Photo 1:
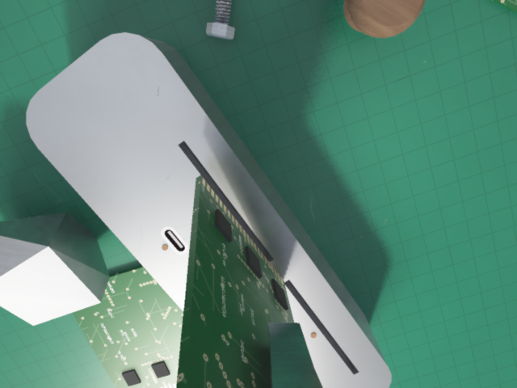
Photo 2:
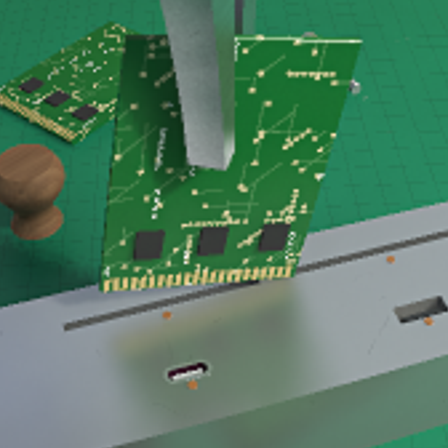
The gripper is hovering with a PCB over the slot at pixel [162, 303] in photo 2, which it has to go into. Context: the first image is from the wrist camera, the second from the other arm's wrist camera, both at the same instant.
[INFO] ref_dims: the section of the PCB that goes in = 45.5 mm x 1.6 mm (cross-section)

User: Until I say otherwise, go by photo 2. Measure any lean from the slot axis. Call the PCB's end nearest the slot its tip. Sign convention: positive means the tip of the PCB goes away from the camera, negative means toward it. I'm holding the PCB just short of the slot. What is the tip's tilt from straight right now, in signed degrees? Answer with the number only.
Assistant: -2
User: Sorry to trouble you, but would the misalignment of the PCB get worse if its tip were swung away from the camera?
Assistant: No
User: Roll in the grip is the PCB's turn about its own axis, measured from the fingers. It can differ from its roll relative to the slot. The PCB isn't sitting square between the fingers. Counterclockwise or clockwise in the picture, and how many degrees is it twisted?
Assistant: Counterclockwise, 31°
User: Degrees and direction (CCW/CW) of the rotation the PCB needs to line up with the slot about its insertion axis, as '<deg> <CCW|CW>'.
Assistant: 2 CCW
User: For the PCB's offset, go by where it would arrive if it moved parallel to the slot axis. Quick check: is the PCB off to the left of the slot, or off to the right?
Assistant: It's off to the right.
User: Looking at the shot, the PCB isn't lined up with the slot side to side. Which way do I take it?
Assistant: Left
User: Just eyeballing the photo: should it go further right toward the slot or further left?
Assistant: It should go further left.
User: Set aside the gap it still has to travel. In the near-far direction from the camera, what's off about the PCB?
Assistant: It's too far from the camera.
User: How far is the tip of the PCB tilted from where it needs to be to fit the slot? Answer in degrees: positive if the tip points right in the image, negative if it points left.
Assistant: -11°
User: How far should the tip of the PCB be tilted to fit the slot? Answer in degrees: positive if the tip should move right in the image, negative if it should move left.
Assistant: +11°
